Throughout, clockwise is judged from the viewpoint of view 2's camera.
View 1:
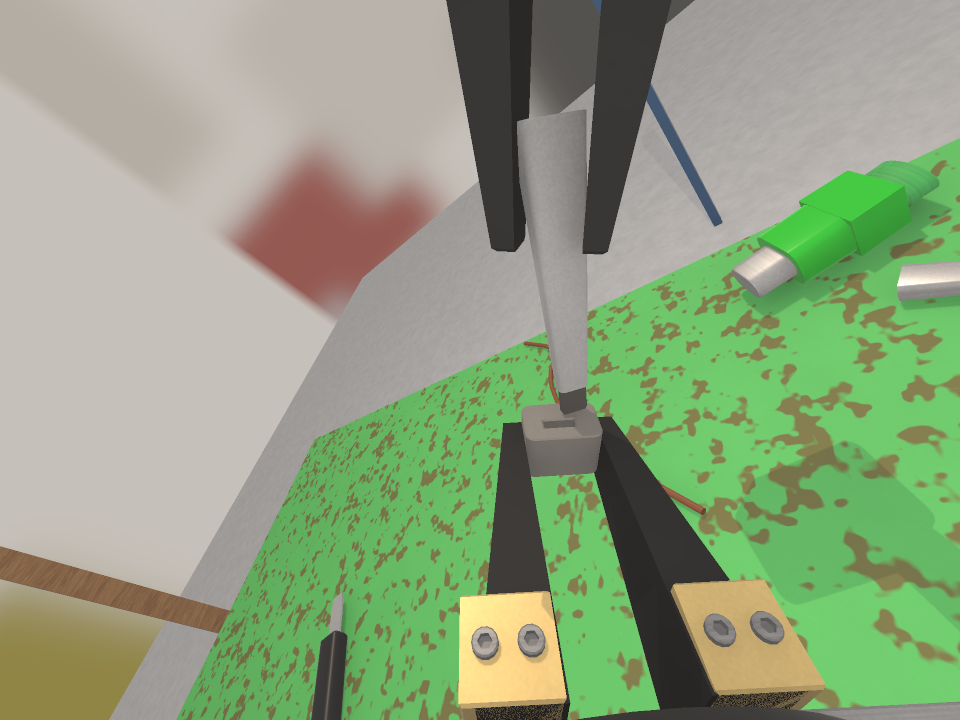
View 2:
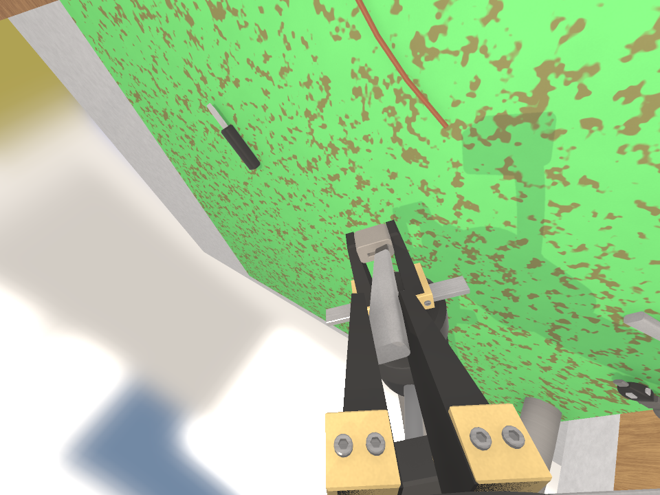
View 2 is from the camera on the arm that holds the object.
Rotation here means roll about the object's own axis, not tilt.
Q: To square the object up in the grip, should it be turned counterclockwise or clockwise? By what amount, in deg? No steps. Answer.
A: clockwise, 31°
